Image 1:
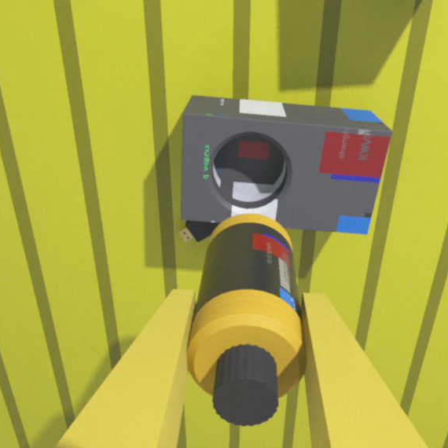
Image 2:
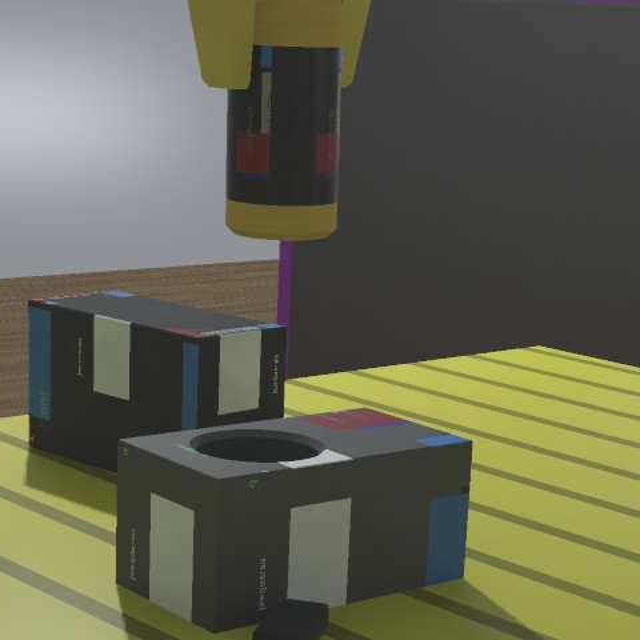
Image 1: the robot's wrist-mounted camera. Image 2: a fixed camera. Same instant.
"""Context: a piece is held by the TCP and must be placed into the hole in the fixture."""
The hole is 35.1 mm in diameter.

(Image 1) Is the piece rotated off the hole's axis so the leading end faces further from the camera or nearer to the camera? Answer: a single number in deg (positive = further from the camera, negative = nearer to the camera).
0

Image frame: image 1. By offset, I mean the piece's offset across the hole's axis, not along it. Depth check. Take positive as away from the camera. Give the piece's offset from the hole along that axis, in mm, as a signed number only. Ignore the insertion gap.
+7

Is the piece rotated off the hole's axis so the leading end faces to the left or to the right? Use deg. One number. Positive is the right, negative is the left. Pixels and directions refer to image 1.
+1

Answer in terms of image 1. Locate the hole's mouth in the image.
[249, 174]

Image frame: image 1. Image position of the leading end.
[249, 249]

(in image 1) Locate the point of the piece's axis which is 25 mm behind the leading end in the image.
[248, 287]

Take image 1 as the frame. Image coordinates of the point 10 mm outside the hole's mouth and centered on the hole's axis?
[249, 182]

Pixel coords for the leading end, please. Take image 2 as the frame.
[280, 233]

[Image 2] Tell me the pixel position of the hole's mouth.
[257, 445]

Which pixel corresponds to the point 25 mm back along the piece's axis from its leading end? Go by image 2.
[283, 140]

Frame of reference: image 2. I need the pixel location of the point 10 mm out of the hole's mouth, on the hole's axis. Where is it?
[259, 411]

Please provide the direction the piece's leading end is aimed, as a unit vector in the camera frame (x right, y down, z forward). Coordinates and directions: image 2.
[-0.04, 0.96, 0.28]

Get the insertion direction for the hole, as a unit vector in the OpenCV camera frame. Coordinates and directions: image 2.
[-0.05, 0.97, 0.26]

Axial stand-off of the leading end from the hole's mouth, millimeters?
61 mm

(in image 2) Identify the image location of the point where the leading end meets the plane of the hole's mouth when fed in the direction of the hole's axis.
[272, 450]

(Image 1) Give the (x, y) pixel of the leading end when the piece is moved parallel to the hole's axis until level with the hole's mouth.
[248, 189]

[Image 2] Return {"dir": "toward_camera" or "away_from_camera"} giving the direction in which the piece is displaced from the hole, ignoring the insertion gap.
{"dir": "toward_camera"}
